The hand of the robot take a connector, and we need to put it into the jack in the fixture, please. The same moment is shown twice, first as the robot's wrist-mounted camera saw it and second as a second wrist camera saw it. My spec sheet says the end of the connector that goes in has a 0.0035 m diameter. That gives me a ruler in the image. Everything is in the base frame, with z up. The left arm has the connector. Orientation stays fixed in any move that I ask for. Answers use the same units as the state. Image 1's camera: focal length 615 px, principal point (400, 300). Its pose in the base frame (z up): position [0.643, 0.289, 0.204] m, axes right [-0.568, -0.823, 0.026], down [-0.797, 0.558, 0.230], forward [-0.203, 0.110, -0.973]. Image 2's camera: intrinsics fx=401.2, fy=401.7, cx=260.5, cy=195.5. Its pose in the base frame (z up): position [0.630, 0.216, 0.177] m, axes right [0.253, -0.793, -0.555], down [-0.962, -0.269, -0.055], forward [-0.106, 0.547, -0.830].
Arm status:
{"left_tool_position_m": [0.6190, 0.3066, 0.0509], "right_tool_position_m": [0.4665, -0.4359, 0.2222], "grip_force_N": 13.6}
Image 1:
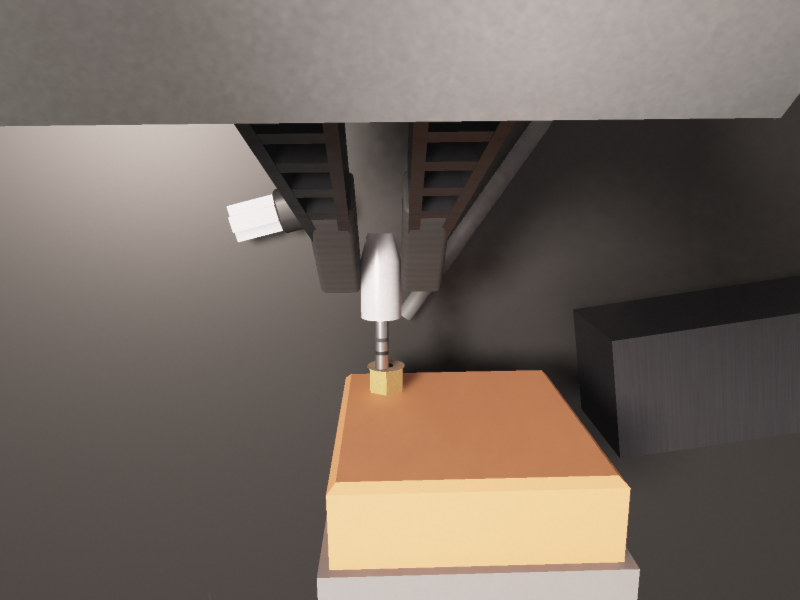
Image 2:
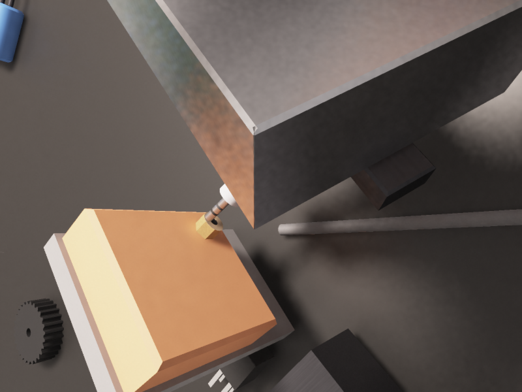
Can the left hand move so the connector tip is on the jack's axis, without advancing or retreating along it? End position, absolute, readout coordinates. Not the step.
[0.6184, 0.3057, 0.0476]
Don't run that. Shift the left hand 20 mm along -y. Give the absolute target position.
[0.6190, 0.2866, 0.0509]
